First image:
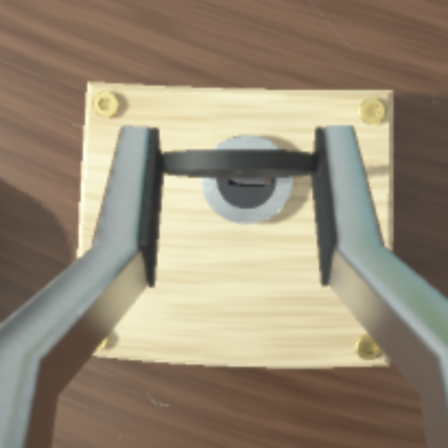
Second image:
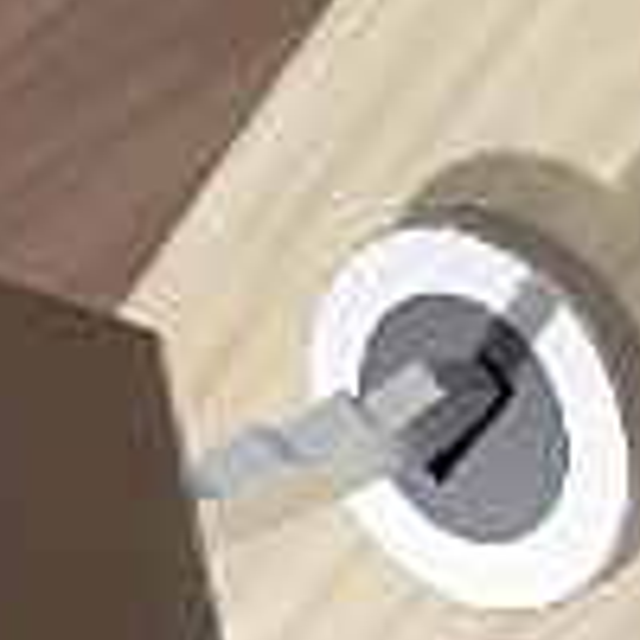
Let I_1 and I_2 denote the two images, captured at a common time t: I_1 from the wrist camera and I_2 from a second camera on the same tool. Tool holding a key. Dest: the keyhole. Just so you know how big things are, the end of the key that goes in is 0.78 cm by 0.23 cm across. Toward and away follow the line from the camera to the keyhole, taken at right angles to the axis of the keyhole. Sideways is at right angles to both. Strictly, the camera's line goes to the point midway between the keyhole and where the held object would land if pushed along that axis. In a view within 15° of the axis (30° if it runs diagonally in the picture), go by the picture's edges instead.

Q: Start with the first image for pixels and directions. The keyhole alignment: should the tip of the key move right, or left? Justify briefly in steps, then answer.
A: Tip at (257, 179), keyhole at (246, 180)
Gap along the axis ≈ 0.3 mm
Pushed straight in, it lands at (257, 179)
Its miss has a component of 11.2 px right
Scale that way ≈ 4.34 px/mm
Offset = 11.2 / 4.34 = 2.6 mm
Answer: Left

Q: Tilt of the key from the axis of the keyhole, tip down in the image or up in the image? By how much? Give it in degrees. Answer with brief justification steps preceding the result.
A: Tip at (257, 179)
50 mm back along its center line: (234, 163)
If it were straight, that would be at (255, 184)
The difference has a component of 21.3 px up in the image
At about 5.85 px/mm, that's 21.3 / 5.85 = 3.6 mm
Its rear end leans asin(3.6 / 50) = 4° that way, so its tip points down in the image
Answer: 4° down

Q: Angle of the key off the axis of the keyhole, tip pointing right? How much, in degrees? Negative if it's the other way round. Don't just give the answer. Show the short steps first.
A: Tip at (257, 179)
50 mm back along its center line: (234, 163)
If it were straight, that would be at (255, 184)
The difference has a component of 21.6 px left
At about 6.0 px/mm, that's 21.6 / 6.0 = 3.6 mm
Its rear end leans asin(3.6 / 50) = 4° that way, so its tip points right
Answer: +4
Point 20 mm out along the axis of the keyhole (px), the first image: (244, 181)
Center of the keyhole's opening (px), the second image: (460, 417)
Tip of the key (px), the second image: (478, 386)
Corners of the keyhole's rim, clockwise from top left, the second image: (481, 347), (518, 390), (440, 486), (404, 443)
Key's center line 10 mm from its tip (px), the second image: (355, 436)
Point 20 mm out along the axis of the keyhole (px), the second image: (235, 529)
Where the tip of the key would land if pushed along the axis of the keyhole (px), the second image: (481, 385)
